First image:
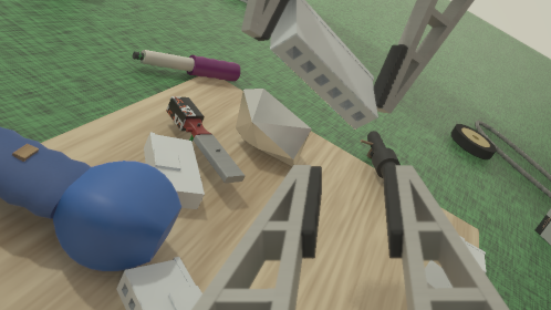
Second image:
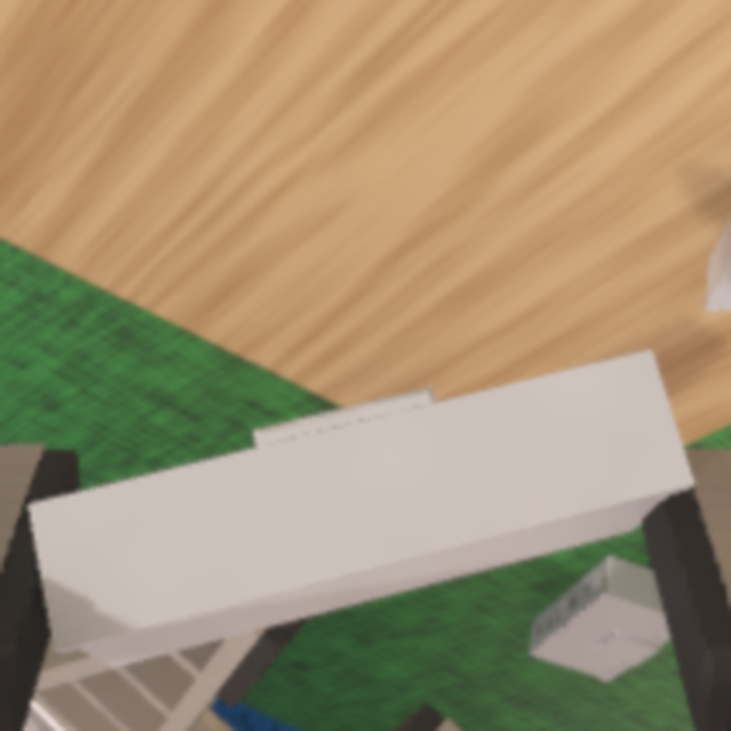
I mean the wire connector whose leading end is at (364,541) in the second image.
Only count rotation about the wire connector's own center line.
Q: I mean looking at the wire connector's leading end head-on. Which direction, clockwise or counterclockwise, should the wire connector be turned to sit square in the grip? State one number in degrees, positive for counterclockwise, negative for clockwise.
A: +15

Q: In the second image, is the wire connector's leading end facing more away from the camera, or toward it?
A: Away
